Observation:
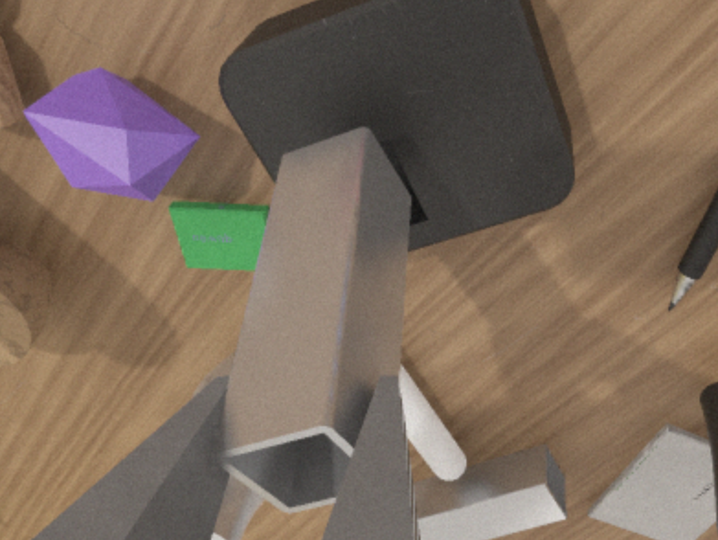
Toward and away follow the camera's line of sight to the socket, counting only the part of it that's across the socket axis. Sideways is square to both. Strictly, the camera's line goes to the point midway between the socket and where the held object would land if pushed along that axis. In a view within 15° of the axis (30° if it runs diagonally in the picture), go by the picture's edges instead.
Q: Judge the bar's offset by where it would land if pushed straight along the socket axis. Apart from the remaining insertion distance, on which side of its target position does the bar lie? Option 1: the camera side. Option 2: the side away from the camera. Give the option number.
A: 1
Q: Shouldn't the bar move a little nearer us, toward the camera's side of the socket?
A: No
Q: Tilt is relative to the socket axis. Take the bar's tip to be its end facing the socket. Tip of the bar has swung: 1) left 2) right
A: 1
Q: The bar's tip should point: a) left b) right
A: b
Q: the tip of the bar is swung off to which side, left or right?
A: left
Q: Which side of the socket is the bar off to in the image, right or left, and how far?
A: Left, 4.8 mm
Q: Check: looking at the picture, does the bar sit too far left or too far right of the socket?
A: Too far left
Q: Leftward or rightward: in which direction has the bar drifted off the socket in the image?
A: Leftward
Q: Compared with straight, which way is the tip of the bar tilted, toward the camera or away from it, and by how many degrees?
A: Toward the camera, 8°
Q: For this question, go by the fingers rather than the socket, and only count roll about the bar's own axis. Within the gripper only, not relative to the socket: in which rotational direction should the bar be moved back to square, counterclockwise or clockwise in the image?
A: Clockwise
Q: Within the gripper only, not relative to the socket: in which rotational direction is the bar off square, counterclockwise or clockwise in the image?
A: Counterclockwise
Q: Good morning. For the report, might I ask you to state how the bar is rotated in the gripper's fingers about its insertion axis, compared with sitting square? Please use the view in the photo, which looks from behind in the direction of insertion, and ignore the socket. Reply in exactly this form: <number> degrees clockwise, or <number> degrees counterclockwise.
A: 19 degrees counterclockwise
